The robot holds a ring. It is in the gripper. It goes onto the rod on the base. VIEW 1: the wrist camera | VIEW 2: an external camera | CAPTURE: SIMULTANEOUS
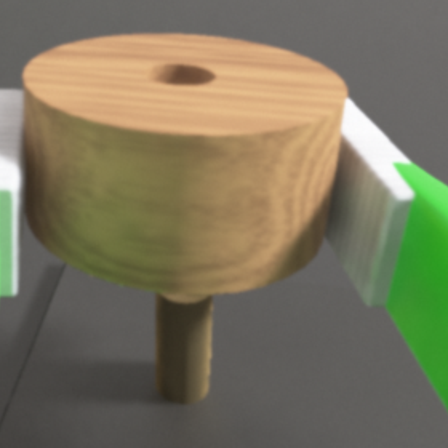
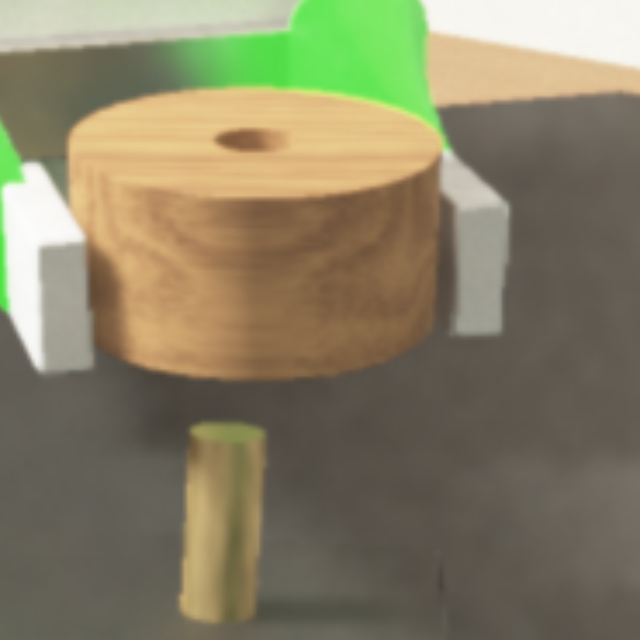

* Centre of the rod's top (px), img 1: [184, 282]
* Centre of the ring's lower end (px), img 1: [169, 210]
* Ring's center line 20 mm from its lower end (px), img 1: [178, 85]
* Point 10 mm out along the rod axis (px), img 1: [185, 232]
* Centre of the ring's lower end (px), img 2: [252, 315]
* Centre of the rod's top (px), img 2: [227, 432]
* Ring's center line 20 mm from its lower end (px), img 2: [255, 153]
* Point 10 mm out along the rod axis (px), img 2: [232, 352]
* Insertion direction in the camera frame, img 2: [-0.04, 0.92, 0.39]
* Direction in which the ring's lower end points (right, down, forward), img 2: [0.00, 0.86, 0.51]
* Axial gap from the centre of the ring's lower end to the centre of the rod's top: 14.5 mm
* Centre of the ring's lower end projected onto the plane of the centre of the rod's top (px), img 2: [246, 432]
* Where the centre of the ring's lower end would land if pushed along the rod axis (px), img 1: [169, 283]

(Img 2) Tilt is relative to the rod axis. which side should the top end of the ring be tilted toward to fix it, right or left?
right

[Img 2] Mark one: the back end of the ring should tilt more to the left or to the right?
right

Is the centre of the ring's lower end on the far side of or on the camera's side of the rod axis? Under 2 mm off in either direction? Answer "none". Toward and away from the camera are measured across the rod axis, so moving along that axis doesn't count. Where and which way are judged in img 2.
none

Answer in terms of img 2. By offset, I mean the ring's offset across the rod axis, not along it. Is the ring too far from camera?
Yes

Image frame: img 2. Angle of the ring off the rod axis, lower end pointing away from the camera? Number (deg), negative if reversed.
8
